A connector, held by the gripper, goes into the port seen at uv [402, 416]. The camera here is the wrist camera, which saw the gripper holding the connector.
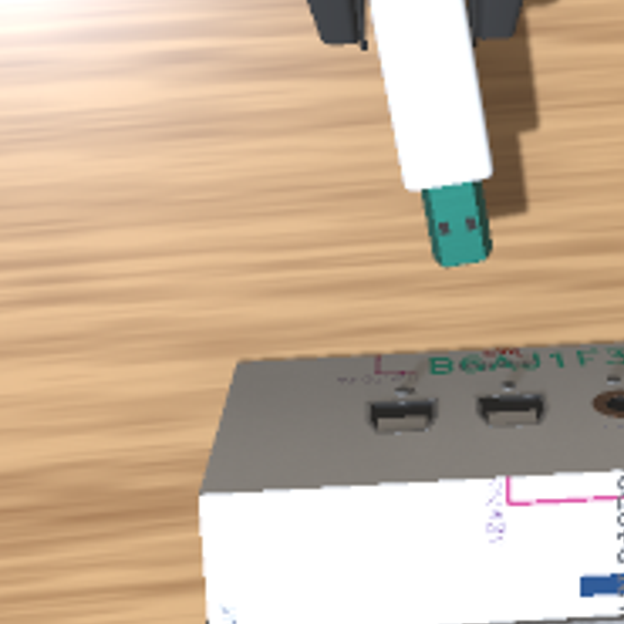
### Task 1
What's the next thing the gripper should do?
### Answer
Tilt the connector's rear end 8° right and 5° to the far side, pivoting on its tip. Shift the connector 0.89 cm left and 0.45 cm to the near side. Then push it straight in.
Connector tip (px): [463, 253]
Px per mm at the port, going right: 7.6
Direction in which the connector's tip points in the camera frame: [0.15, 0.94, 0.31]
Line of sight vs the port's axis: 62°
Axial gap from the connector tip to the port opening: 2.07 cm
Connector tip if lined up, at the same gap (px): [395, 268]
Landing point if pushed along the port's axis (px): [467, 396]
